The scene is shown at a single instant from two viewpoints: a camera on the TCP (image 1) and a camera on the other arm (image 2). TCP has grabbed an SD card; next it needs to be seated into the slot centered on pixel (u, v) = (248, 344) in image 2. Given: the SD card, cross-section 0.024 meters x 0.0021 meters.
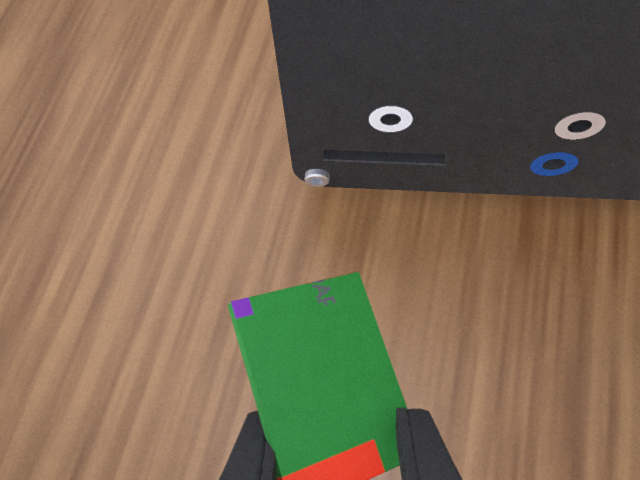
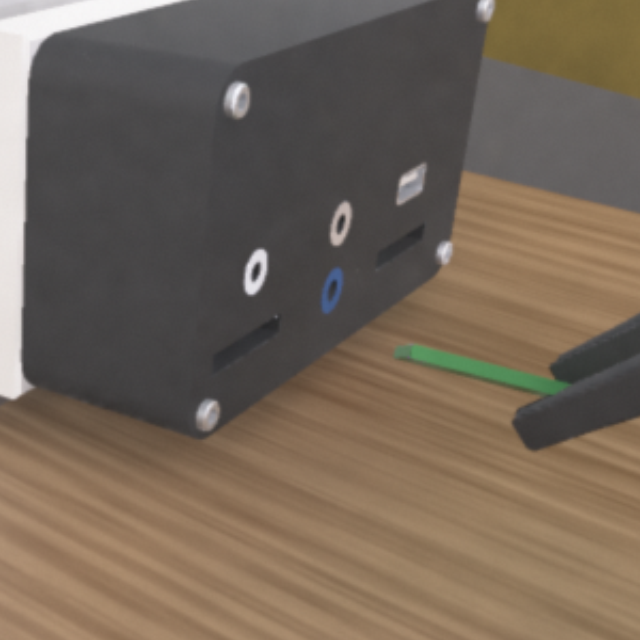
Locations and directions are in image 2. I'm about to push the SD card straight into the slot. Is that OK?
No. Swing the SD card's back end 24 degrees nearer to the camera, pivoting on its leading end. Turn it 25 degrees anticlockwise, as seen from its back end. Shift the SD card 5.6 mm toward the bottom of the picture and 19.1 mm further from the camera. Then slide it straight in.

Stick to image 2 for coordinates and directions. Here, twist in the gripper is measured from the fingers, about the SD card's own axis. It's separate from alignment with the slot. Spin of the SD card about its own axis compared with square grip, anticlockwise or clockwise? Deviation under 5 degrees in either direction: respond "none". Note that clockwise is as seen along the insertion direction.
clockwise

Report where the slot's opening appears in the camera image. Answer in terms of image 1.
(385, 157)

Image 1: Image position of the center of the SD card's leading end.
(296, 286)

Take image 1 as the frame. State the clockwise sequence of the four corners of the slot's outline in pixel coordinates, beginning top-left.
(323, 150), (448, 155), (445, 165), (324, 160)

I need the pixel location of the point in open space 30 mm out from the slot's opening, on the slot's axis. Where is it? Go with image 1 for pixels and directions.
(382, 293)

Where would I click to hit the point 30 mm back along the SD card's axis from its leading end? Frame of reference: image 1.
(355, 469)

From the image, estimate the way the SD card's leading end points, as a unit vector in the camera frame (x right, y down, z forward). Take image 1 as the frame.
[-0.31, -0.92, 0.25]

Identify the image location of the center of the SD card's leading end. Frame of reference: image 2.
(402, 351)

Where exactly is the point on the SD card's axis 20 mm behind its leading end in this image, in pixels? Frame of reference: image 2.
(530, 384)

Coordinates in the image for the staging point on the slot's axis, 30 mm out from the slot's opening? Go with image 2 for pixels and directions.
(405, 388)

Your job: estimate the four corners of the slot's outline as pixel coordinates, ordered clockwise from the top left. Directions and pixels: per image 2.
(213, 356), (282, 313), (279, 332), (212, 376)

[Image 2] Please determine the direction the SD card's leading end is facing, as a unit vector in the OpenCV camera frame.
[-0.95, -0.27, 0.14]

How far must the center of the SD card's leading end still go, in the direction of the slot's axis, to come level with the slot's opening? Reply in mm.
33.7 mm

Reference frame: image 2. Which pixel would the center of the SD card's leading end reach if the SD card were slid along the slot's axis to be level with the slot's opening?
(212, 300)

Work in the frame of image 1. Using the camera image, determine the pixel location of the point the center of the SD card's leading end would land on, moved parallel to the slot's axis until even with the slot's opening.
(310, 119)

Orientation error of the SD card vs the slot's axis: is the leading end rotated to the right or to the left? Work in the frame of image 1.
left

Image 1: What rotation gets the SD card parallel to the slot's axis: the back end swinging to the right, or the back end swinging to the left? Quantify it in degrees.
left, 22 degrees

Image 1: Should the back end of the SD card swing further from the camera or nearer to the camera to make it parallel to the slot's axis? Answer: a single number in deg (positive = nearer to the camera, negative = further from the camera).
9

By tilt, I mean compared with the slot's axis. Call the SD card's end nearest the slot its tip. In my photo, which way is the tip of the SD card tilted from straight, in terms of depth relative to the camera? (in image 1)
Toward the camera
